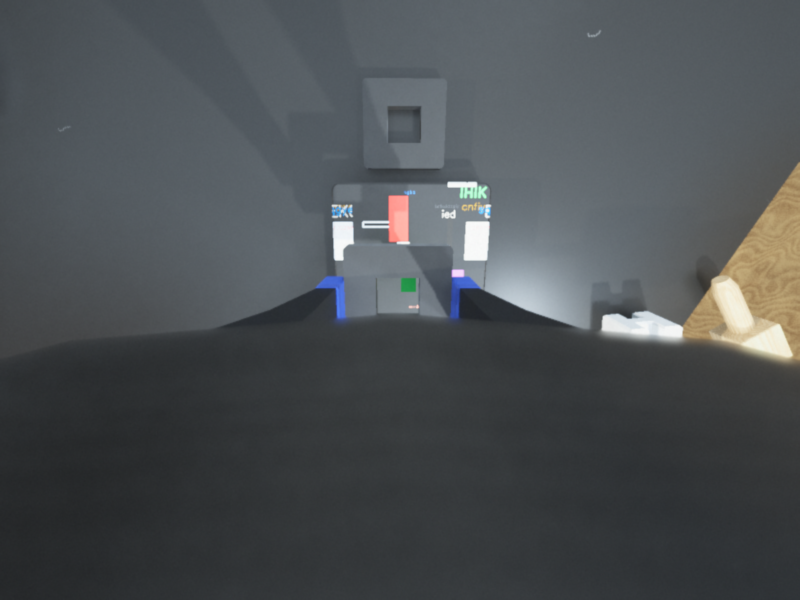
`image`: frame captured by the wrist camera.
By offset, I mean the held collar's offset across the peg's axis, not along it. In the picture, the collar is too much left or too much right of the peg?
Too much left
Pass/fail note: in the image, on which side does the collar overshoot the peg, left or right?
Left
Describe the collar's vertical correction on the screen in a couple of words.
Move it up
